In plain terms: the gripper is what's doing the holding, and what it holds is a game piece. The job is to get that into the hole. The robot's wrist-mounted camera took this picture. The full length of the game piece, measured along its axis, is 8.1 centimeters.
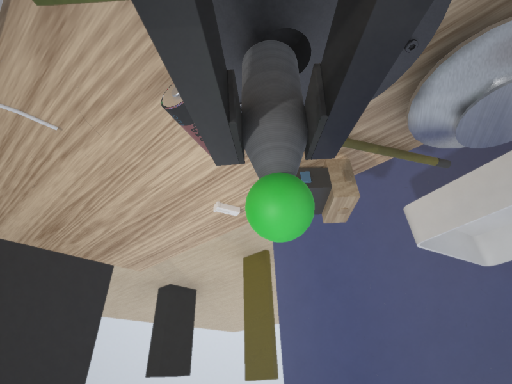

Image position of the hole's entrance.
(283, 56)
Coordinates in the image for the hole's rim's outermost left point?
(256, 61)
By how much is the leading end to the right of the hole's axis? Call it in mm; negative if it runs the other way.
-6.8
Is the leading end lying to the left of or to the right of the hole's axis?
left
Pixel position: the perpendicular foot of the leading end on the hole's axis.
(284, 63)
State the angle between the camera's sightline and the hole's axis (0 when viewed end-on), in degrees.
32
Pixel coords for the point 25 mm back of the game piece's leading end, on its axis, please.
(272, 105)
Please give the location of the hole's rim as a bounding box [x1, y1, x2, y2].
[256, 28, 311, 80]
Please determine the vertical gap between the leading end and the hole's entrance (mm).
5.9
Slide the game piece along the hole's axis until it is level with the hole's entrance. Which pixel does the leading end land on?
(268, 58)
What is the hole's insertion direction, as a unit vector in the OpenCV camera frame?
[-0.04, -0.83, 0.56]
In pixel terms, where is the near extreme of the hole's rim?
(280, 28)
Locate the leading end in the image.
(269, 65)
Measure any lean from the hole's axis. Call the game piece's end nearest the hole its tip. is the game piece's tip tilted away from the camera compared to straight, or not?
no
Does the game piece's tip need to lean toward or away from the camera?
It needs to lean away from the camera.
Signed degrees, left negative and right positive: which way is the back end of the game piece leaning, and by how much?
-2°
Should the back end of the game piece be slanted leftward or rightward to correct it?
It should be slanted rightward.
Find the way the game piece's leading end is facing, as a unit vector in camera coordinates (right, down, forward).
[-0.03, -0.86, 0.51]
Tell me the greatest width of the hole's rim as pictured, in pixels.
56
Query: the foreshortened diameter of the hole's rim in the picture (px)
50
